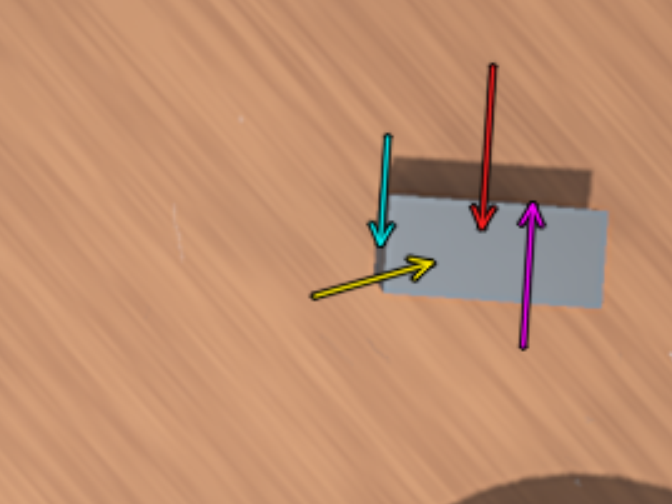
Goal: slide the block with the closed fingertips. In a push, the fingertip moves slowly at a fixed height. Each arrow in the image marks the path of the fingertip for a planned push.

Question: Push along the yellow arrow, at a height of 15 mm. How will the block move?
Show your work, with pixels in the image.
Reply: The push goes from (314, 296) to (431, 263).
In the image, it goes mostly right.
The center of mass is at (482, 246).
The push's line passes through the center of mass.
Pushing right, through the center of mass, slides it with almost no turn.
Answer: It slides along with almost no turn.
